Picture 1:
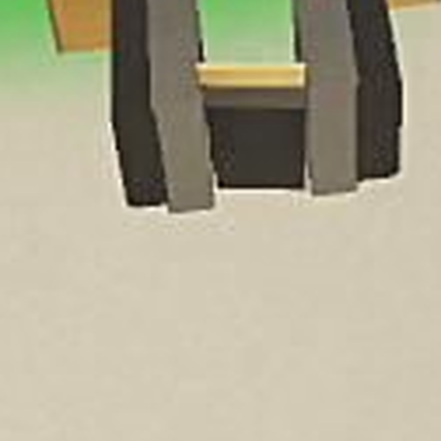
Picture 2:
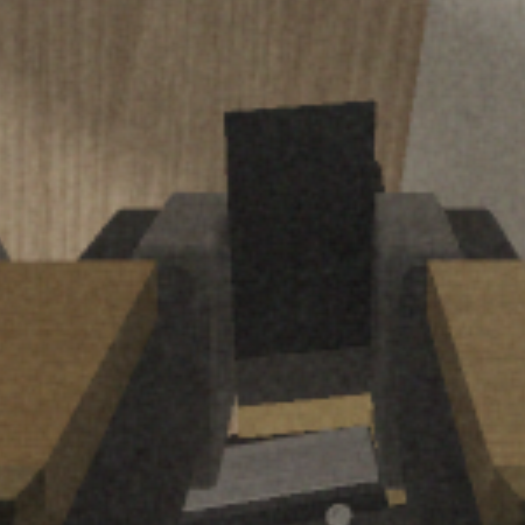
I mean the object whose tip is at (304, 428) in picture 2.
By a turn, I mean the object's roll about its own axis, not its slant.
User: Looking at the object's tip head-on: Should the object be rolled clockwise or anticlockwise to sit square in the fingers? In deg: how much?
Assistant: anticlockwise, 9°
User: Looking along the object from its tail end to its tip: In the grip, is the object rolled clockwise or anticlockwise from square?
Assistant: anticlockwise
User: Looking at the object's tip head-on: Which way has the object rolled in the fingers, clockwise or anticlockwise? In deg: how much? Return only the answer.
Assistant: clockwise, 9°
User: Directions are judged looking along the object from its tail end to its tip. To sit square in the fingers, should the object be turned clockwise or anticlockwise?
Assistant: clockwise
